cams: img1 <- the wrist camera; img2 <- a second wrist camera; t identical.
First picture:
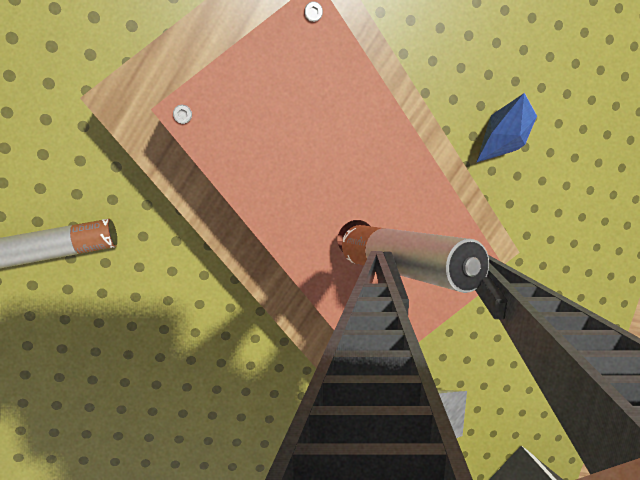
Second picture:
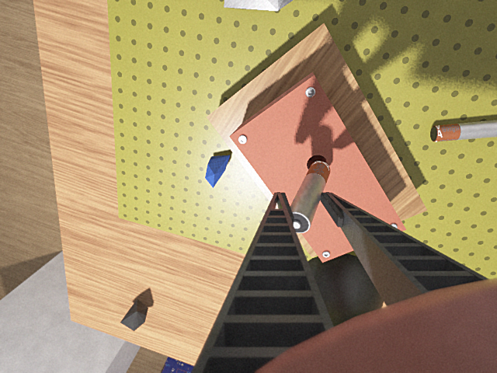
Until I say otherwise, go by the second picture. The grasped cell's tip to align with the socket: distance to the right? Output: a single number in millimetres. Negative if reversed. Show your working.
Leading end at (320, 169), socket at (317, 164)
Gap along the axis ≈ 7.1 mm
Pushed straight in, it lands at (319, 164)
Its miss has a component of 2.1 px to the right
Scale that way ≈ 1.92 px/mm
Offset = 2.1 / 1.92 = 1.1 mm
So: -1.1

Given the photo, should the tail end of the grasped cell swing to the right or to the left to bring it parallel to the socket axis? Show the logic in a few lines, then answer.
Leading end at (320, 169)
30 mm back along its center line: (305, 202)
If it were straight, that would be at (324, 197)
The difference has a component of 19.3 px to the left
At about 2.45 px/mm, that's 19.3 / 2.45 = 7.9 mm
Its tail end leans asin(7.9 / 30) = 15° that way, so its leading end points to the right
So: right

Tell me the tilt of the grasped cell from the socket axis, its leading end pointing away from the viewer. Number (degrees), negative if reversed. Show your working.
Leading end at (320, 169)
30 mm back along its center line: (305, 202)
If it were straight, that would be at (324, 197)
The difference has a component of 4.7 px away from the viewer
At about 2.1 px/mm, that's 4.7 / 2.1 = 2.2 mm
Its tail end leans asin(2.2 / 30) = 4° that way, so its leading end points toward the viewer
So: -4

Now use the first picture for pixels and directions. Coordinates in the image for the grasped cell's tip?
(358, 244)

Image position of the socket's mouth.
(356, 238)

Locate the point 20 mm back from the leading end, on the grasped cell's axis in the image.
(399, 252)

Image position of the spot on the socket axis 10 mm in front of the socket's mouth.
(365, 247)

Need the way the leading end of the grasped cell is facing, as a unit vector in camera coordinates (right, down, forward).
[-0.41, -0.09, 0.91]

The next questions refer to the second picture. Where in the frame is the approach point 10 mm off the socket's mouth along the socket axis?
(318, 171)

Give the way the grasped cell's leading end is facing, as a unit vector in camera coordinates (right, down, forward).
[0.41, -0.52, 0.75]

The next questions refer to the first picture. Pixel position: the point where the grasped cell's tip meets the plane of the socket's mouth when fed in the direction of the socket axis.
(352, 238)
